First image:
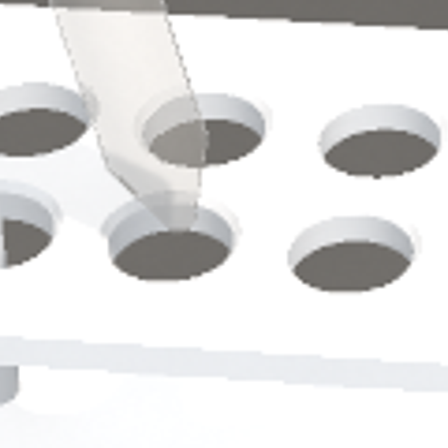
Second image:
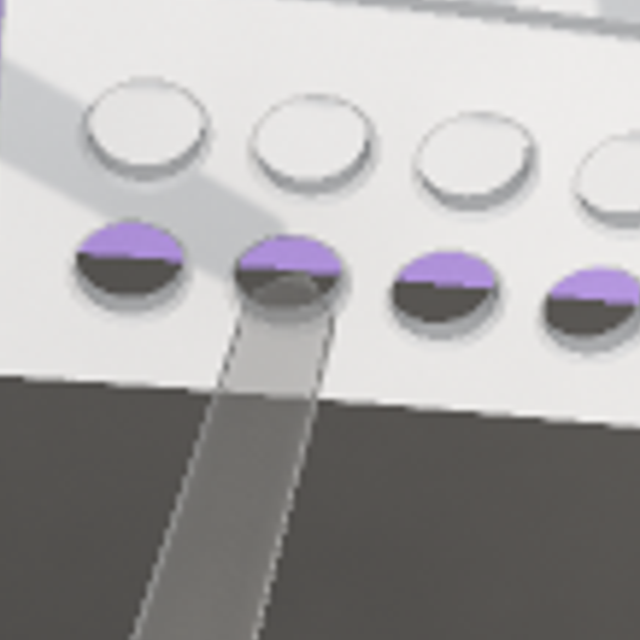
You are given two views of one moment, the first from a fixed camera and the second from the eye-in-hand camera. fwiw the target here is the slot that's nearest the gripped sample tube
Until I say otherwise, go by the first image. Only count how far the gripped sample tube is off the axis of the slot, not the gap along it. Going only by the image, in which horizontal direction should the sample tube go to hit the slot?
Leftward
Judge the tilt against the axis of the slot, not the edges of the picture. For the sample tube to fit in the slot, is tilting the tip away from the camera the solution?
Yes
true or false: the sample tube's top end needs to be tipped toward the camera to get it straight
true
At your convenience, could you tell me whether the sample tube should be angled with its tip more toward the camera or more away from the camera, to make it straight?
Away
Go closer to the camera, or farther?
Closer.
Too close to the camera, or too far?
Too far.
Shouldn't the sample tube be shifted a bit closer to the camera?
Yes
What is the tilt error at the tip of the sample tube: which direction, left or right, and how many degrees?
Right, 11°
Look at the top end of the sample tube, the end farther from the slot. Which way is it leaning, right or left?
Left
